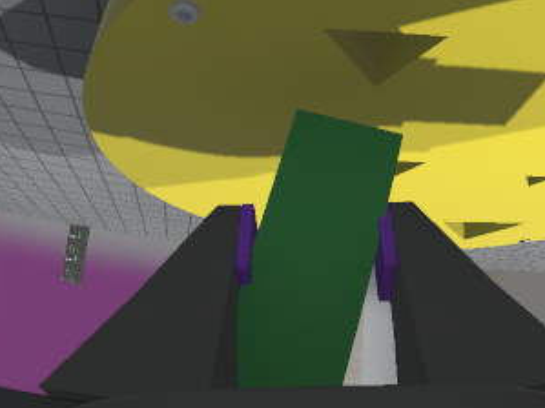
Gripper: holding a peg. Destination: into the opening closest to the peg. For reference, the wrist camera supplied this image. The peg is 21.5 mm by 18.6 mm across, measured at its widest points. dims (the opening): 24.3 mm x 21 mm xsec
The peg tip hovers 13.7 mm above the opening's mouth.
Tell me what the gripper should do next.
Swing the peg's rear end 12.2 degrees right, pivoting on its tip. Move the peg 6.9 mm right and 10.0 mm toward the camera. Then slide it straight in.
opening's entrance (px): (382, 52)
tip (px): (348, 134)
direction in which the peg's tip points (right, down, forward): [0.26, -0.89, 0.38]
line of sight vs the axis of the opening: 55.5 degrees
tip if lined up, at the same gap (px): (383, 112)
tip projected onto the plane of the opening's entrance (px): (349, 78)
